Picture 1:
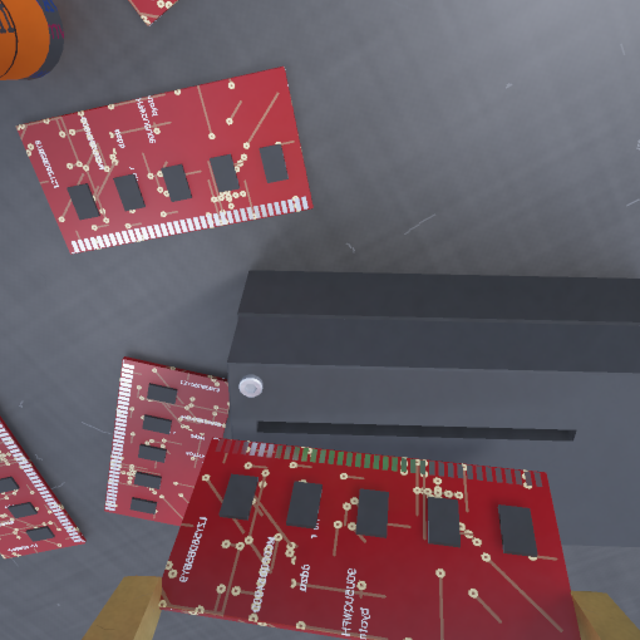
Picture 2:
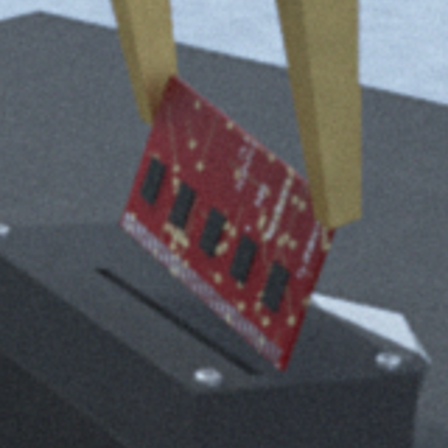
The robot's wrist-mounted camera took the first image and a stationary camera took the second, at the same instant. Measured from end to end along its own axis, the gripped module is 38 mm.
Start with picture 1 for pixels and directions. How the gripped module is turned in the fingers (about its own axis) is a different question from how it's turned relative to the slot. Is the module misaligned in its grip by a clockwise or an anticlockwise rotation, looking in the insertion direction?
Anticlockwise

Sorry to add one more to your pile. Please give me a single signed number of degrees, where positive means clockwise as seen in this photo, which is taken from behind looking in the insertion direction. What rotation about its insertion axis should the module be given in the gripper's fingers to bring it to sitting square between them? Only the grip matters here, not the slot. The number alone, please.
3

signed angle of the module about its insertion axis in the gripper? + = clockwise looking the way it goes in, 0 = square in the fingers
-3°

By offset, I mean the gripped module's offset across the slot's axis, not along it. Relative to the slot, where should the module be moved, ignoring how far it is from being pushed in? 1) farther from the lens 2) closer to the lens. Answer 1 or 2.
1

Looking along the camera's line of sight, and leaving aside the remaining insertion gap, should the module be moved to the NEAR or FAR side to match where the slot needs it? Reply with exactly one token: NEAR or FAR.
FAR

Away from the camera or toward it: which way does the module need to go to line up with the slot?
away

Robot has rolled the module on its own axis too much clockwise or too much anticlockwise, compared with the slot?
anticlockwise

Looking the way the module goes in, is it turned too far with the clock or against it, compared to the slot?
Against it

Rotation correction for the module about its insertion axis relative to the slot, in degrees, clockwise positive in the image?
+2

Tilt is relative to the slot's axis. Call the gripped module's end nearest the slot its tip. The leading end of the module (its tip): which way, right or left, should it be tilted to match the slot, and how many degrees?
Left, 9°

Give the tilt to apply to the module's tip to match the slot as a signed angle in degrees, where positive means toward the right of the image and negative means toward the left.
-9°

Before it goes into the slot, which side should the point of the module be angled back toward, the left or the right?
It should be angled back toward the left.

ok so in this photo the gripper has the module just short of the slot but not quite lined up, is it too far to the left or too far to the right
too far to the left

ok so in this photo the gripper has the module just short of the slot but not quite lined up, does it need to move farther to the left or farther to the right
farther to the right

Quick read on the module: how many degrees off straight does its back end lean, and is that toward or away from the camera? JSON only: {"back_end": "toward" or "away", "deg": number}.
{"back_end": "away", "deg": 8}

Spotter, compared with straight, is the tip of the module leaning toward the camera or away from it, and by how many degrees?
Toward the camera, 8°

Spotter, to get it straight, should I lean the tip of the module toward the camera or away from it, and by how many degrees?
Away from the camera, 8°
